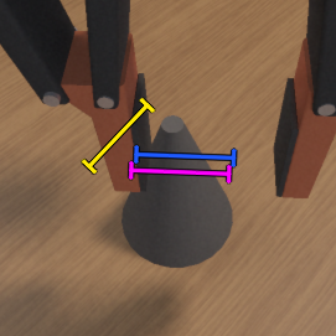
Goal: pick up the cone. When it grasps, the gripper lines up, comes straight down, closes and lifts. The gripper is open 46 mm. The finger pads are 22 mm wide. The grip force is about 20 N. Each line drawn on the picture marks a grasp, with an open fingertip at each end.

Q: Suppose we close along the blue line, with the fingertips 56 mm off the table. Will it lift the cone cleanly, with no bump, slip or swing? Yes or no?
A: Yes
